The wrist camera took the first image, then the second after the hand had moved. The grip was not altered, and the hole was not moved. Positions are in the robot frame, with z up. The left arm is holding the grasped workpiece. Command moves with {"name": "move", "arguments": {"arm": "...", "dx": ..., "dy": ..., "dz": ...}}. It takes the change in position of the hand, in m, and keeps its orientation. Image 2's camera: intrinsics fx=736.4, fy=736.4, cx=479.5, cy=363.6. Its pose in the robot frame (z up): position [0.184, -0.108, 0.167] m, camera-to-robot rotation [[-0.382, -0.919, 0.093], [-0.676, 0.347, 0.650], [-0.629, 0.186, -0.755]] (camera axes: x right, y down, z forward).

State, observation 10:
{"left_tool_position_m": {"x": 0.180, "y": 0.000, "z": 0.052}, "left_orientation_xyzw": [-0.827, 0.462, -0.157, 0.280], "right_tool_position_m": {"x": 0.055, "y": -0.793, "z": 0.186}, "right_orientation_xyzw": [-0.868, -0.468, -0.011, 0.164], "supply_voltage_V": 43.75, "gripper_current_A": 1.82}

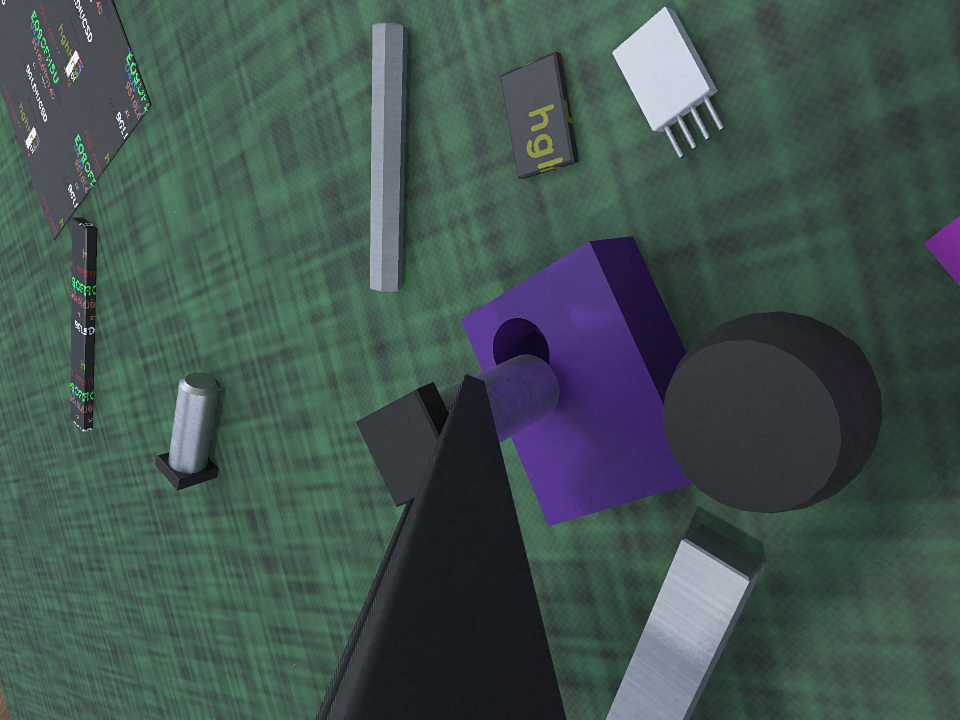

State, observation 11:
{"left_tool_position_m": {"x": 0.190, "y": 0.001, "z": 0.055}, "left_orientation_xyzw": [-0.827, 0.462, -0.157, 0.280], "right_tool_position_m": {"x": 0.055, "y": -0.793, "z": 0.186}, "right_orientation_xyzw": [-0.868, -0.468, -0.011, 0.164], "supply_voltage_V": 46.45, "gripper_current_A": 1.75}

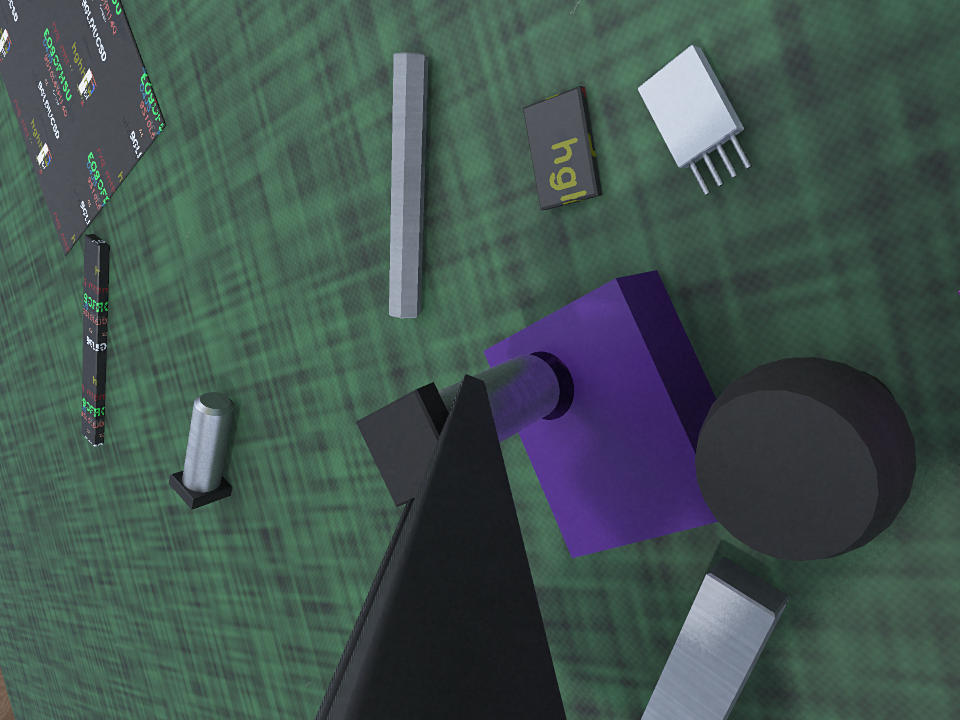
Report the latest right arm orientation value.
[-0.868, -0.468, -0.011, 0.164]
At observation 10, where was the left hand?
{"x": 0.180, "y": 0.000, "z": 0.052}
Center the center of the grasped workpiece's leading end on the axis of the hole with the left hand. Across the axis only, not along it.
{"name": "move", "arguments": {"arm": "left", "dx": -0.001, "dy": 0.000, "dz": 0.000}}
